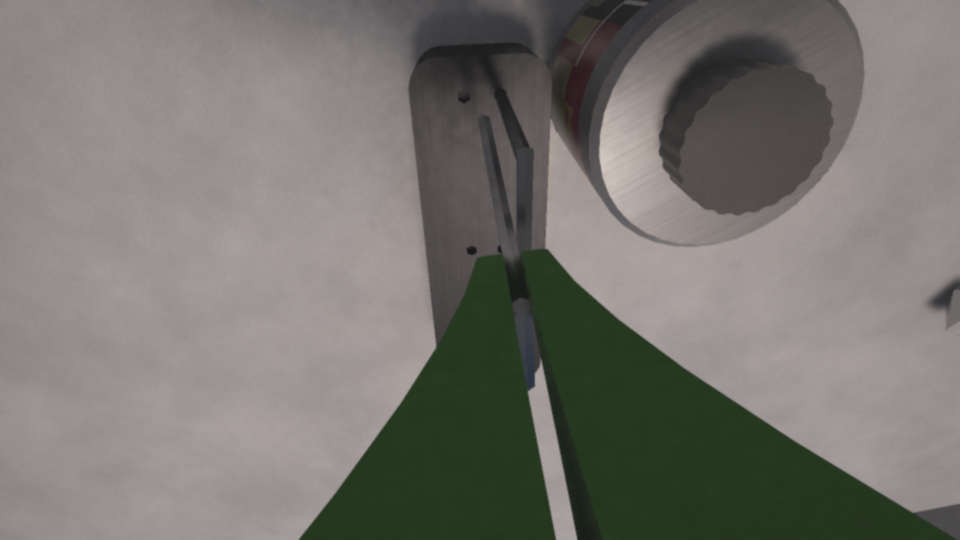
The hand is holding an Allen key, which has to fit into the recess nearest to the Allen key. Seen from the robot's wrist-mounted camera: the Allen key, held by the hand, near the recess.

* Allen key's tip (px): (484, 120)
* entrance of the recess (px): (463, 96)
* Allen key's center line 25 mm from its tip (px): (495, 176)
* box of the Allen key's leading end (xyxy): [477, 114, 490, 126]
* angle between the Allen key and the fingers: 15 degrees
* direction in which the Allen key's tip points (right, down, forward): [-0.09, -0.71, 0.70]

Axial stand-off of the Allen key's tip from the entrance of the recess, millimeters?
Can't tell exactly from nearly end-on: probably 13 to 29 mm. A look from the side would settle it.
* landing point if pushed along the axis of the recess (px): (480, 101)
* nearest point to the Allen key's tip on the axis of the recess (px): (464, 114)

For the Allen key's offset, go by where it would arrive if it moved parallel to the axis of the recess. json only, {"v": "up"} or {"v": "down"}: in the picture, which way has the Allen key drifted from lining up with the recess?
{"v": "down"}

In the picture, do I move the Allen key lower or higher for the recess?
Move it higher in the picture.

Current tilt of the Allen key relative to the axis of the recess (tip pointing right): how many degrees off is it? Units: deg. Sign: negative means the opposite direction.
-3

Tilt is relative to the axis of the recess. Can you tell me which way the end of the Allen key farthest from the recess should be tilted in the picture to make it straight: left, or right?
Left

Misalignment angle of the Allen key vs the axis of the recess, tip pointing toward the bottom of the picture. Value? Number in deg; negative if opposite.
-14

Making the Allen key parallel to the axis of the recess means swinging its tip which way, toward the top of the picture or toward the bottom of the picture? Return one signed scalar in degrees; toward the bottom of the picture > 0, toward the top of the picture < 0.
14

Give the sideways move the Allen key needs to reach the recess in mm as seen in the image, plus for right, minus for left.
-4.8 mm

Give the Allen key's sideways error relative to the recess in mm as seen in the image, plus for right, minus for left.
+4.8 mm

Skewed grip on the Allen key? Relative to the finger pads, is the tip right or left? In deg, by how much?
left, 1 degree
